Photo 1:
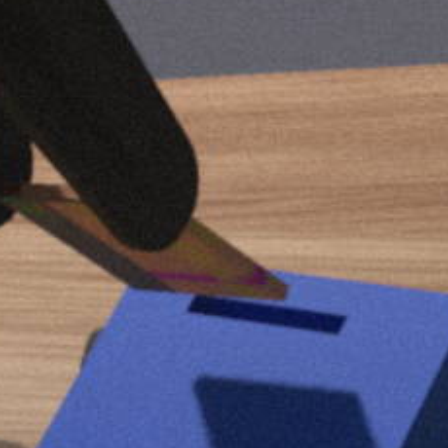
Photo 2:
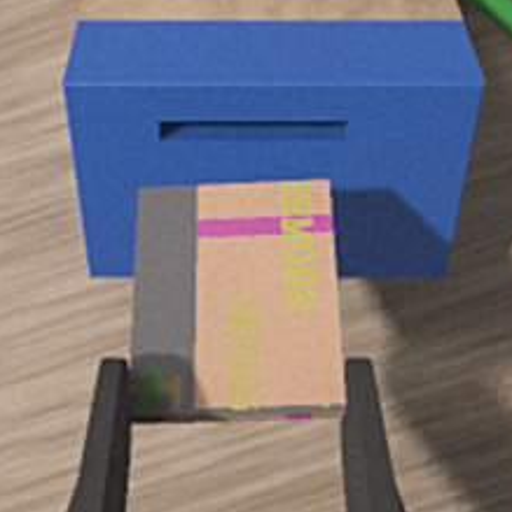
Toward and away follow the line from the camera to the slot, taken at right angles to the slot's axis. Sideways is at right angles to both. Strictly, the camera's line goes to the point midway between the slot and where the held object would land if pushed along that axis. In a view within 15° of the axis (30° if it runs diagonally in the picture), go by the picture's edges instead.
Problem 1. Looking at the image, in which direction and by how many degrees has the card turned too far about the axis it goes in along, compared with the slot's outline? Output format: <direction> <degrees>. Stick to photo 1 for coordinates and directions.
counterclockwise 3
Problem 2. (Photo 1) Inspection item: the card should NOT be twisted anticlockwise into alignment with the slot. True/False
True
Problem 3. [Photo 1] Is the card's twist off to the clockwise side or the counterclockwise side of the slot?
counterclockwise
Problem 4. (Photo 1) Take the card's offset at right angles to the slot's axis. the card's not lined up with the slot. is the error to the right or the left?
to the left
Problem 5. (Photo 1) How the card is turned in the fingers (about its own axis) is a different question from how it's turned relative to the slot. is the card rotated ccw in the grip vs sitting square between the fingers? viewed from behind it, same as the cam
yes
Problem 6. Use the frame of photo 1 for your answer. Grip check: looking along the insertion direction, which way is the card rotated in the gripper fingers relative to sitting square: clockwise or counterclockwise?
Counterclockwise
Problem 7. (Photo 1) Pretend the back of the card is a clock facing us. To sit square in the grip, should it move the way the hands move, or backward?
It should move the way the hands move, 3°.
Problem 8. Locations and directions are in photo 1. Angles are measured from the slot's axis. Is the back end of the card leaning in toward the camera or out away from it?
toward
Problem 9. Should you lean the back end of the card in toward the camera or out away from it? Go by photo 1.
away
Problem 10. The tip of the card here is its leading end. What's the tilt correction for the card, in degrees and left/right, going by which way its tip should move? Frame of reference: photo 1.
12° left
